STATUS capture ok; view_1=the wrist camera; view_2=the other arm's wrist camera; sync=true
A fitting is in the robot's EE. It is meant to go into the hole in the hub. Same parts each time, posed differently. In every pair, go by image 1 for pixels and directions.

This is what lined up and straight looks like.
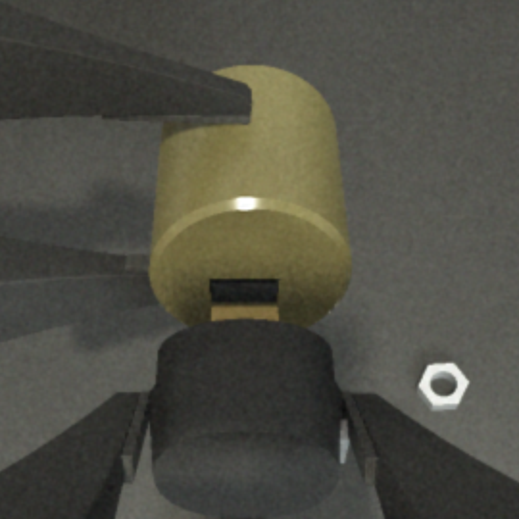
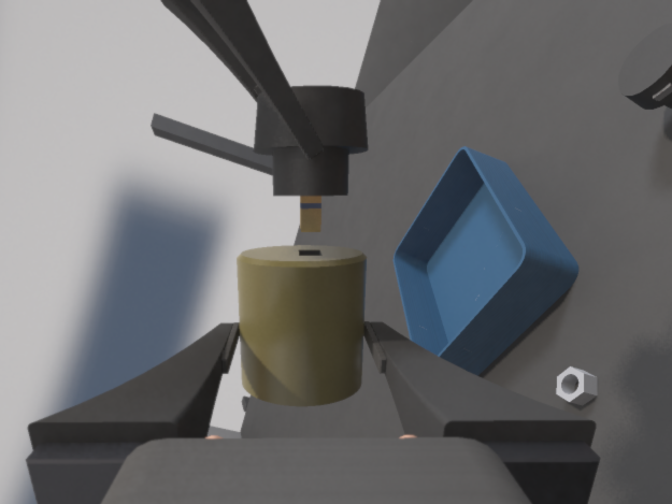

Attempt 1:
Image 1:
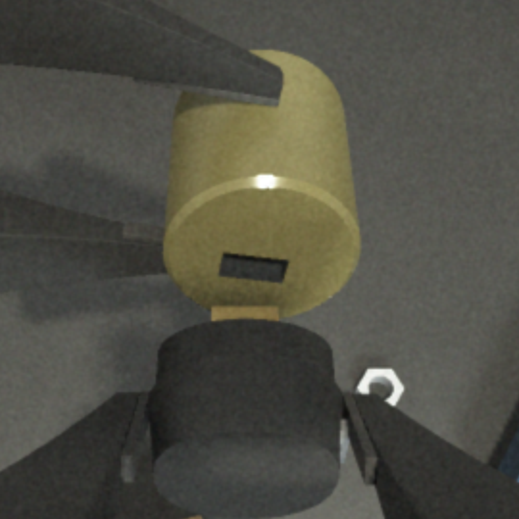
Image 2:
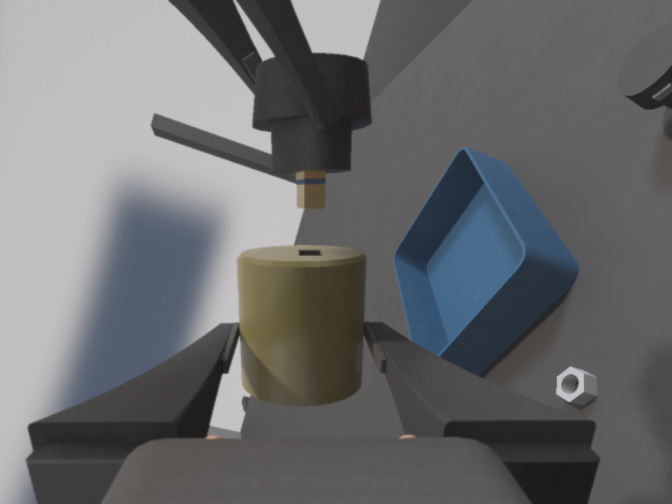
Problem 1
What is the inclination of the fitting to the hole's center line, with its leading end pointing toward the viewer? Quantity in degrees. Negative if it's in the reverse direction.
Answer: 0.0
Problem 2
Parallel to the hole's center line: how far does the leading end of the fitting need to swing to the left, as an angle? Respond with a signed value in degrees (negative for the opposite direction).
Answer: 0.0
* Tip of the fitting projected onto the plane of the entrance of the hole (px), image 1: (243, 267)
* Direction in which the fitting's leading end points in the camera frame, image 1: [0.02, -0.82, 0.58]
